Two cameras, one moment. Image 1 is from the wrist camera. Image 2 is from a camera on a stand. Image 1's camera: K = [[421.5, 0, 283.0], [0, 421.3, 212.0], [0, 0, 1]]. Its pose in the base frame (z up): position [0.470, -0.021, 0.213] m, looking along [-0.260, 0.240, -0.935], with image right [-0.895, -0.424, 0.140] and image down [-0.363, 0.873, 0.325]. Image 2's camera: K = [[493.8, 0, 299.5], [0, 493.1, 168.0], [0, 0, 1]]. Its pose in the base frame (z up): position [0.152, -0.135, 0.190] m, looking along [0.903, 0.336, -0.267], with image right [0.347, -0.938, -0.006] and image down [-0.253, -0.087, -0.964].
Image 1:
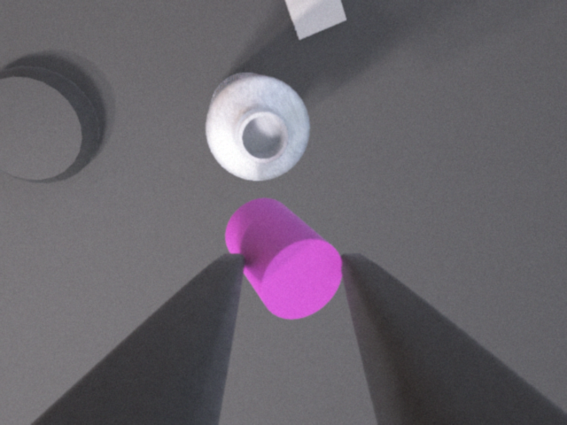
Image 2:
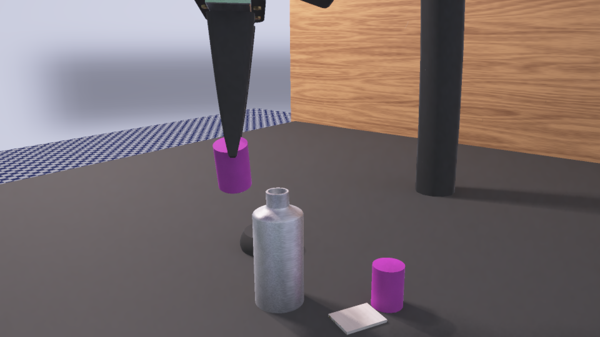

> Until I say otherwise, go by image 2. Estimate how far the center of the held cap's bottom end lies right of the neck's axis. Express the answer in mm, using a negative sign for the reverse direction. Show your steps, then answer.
Leading end at (235, 184), neck at (277, 191)
Gap along the axis ≈ 4.9 mm
Pushed straight on, it lands at (235, 191)
Its miss has a component of 41.9 px left
Scale that way ≈ 1.46 px/mm
Offset = 41.9 / 1.46 = 28.7 mm
=> -28.7

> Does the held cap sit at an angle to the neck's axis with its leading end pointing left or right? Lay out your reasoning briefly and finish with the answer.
Leading end at (235, 184)
20 mm back along its center line: (232, 159)
If it were straight, that would be at (234, 156)
The difference has a component of 1.7 px left
At about 1.51 px/mm, that's 1.7 / 1.51 = 1.1 mm
Its rear end leans asin(1.1 / 20) = 3° that way, so its leading end points right
=> right

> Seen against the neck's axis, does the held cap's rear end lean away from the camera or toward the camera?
toward
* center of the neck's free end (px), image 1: (263, 137)
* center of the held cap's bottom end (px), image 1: (259, 231)
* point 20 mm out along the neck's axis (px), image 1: (270, 150)
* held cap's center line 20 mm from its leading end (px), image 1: (285, 259)
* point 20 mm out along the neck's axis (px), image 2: (276, 162)
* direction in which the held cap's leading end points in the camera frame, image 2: [0.04, 0.86, 0.51]
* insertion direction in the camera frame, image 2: [0.01, 0.96, 0.27]
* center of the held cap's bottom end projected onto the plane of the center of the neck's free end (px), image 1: (258, 226)

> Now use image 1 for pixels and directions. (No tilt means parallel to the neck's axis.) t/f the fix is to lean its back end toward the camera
true

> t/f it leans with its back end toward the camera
false
